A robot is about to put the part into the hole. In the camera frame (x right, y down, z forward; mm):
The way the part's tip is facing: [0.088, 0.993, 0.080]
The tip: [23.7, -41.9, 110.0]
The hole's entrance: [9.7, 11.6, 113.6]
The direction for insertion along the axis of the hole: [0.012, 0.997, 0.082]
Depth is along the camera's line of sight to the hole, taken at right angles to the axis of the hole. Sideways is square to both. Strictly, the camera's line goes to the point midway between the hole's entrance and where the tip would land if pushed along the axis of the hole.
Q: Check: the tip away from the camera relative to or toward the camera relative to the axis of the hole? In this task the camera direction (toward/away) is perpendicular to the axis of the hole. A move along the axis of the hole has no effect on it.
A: Away
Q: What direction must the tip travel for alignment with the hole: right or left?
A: Left
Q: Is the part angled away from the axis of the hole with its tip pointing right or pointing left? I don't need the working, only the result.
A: Right
